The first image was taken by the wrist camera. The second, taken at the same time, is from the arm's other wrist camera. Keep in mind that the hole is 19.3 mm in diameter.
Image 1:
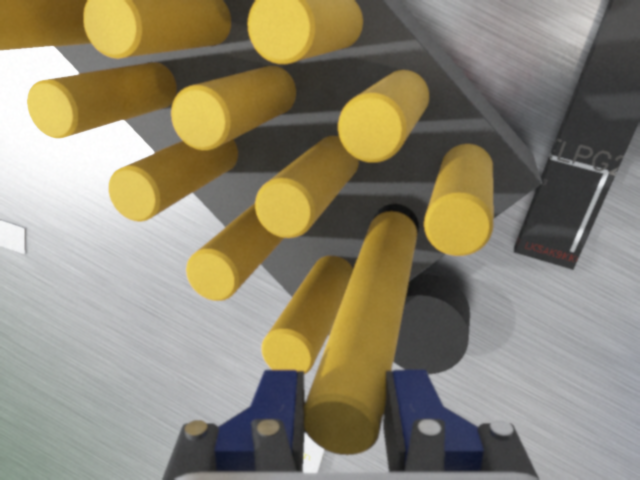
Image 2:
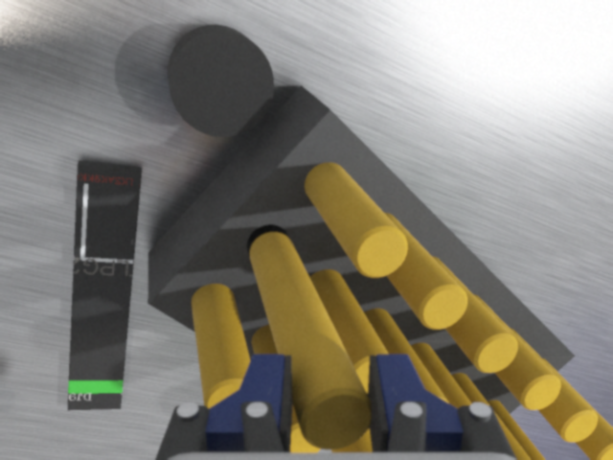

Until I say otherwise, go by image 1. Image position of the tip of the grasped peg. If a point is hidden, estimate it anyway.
(392, 232)
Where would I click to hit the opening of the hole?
(395, 226)
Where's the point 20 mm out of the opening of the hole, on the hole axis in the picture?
(387, 244)
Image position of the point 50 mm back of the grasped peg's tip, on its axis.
(374, 299)
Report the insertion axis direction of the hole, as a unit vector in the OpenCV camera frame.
[0.26, -0.37, 0.90]
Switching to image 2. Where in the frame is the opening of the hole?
(268, 244)
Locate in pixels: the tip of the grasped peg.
(271, 252)
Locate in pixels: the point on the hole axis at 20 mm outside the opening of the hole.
(278, 266)
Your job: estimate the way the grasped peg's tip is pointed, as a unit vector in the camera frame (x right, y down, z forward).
[-0.22, -0.36, 0.91]
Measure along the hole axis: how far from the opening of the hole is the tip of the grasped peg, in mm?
7.3 mm
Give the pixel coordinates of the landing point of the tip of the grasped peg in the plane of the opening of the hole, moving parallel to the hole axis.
(268, 244)
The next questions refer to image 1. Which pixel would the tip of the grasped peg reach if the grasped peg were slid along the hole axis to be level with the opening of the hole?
(395, 226)
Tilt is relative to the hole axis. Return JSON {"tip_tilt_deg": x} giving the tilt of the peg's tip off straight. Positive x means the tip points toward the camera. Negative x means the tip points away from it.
{"tip_tilt_deg": 4}
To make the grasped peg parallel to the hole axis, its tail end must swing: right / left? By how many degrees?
left, 4°
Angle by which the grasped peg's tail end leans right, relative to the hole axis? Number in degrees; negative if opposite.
+4
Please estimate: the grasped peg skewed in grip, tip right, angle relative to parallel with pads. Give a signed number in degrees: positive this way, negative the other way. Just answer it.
+13
